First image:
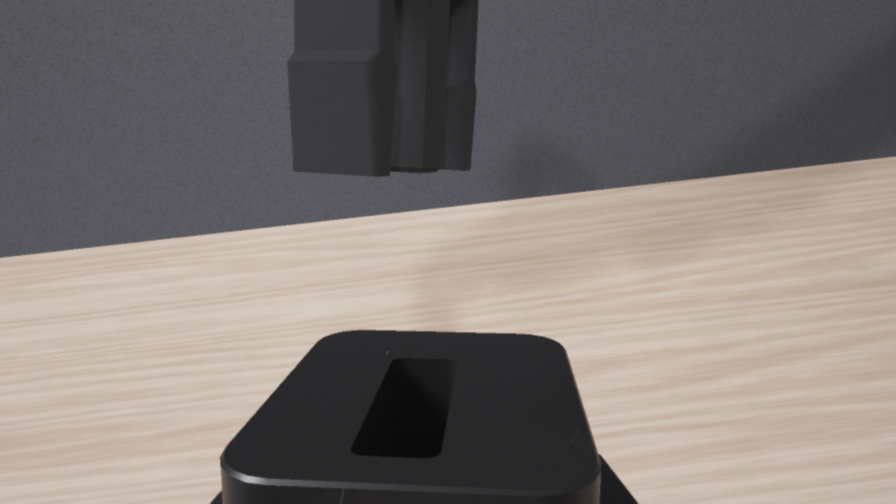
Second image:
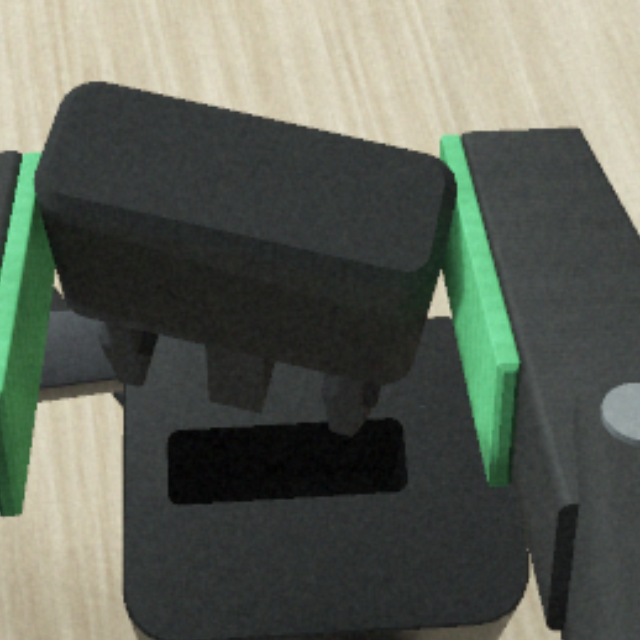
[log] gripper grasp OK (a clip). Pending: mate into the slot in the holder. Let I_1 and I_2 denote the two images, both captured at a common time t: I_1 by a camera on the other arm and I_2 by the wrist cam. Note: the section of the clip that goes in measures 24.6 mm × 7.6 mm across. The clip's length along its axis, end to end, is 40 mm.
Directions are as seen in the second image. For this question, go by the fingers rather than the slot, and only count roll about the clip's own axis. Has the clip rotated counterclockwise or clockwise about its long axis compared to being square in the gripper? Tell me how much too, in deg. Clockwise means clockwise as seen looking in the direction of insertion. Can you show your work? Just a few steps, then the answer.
Across its leading end, its midline runs from (128, 342) to (363, 397)
Square in the fingers, that would run from (123, 375) to (366, 364)
So it's rolled about 16° clockwise
So: clockwise, 16°
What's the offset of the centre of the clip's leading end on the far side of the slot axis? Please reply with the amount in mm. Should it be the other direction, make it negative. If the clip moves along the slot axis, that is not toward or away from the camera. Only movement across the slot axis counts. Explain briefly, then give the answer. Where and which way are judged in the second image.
The second image: leading end at (245, 369), slot at (287, 460)
The first image: leading end at (394, 170), slot at (412, 399)
Let g be the gap along the axis, d the offset away from the second image's camera, and s the offset to the right in the second image
s ≈ -3.9 mm
In the second image it looks 8.1 mm out along the axis: 0.31 g + 0.95 d + 0.04 s = 8.1
In the first image it looks 20.7 mm out along the axis: 0.92 g + 0.06 d + 0.39 s = 20.7
Solving: g = 24.1 mm, d = 0.8 mm
So: +0.8
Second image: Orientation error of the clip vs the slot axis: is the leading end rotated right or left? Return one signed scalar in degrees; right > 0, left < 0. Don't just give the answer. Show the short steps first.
Leading end at (245, 369)
30 mm back along its center line: (246, 235)
If it were straight, that would be at (238, 221)
The difference has a component of 8.6 px right
At about 13.49 px/mm, that's 8.6 / 13.49 = 0.6 mm
Its back end leans asin(0.6 / 30) = 1° that way, so its leading end points left
So: -1
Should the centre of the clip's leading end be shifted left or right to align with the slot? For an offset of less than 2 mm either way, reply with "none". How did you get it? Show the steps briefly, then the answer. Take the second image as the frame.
Leading end at (245, 369), slot at (287, 460)
Gap along the axis ≈ 24.1 mm
Pushed straight in, it lands at (250, 454)
Its miss has a component of 37.0 px left
Scale that way ≈ 9.52 px/mm
Offset = 37.0 / 9.52 = 3.9 mm
So: right
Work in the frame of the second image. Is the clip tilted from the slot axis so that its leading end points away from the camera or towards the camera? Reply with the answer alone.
away
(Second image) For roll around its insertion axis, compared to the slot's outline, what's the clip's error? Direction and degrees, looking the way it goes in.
Clockwise 16°
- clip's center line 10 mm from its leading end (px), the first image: (397, 59)
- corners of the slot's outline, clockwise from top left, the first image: (393, 357), (458, 359), (440, 459), (347, 455)
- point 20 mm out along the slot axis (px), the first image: (410, 209)
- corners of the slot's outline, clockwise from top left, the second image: (167, 430), (402, 417), (409, 491), (167, 506)
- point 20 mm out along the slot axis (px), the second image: (288, 393)
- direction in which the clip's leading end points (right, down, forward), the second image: [-0.07, 0.49, 0.87]
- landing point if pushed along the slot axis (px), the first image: (397, 414)
